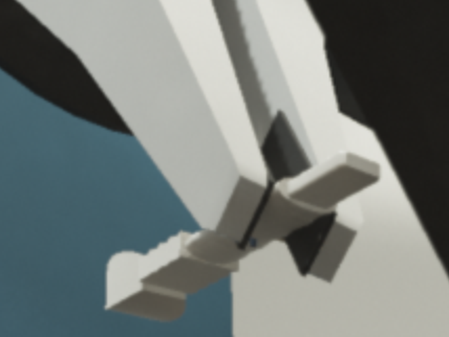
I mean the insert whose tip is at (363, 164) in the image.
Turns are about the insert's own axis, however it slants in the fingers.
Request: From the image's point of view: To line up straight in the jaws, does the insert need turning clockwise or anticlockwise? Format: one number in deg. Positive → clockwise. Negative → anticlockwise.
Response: 8

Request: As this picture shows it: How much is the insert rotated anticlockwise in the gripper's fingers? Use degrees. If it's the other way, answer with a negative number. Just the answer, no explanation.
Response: 8
